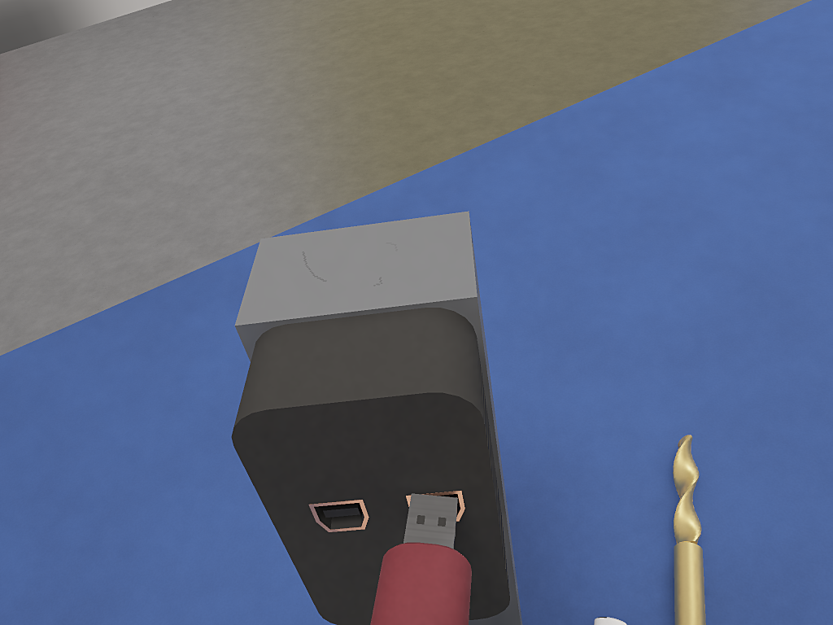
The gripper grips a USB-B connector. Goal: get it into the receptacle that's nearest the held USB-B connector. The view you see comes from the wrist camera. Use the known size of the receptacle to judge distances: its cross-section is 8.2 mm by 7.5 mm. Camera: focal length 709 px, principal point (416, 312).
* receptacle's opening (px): (437, 508)
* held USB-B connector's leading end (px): (434, 509)
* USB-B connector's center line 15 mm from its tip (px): (425, 583)
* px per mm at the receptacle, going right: 5.7
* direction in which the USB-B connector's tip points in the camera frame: [0.12, -0.55, 0.83]
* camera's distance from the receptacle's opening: 13.0 cm
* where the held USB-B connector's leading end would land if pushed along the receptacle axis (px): (434, 504)
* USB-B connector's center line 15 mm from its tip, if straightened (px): (435, 590)
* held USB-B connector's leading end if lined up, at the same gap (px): (437, 512)
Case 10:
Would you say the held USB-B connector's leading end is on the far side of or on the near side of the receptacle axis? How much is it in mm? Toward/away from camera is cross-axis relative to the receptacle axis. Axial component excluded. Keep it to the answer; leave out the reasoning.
1 mm to the near side
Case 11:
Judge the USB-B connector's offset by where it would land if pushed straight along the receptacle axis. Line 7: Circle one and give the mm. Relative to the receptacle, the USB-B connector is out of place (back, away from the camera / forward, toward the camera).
Forward, toward the camera, 1 mm
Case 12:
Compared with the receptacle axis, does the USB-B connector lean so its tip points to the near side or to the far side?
far side
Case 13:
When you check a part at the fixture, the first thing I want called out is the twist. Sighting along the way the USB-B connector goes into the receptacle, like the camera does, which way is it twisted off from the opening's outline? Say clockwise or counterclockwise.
clockwise
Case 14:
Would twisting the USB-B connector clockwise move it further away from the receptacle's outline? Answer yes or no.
Yes
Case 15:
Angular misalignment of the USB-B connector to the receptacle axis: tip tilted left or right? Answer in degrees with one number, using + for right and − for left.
6.3
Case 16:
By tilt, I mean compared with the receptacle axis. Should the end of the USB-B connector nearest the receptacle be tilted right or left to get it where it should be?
left
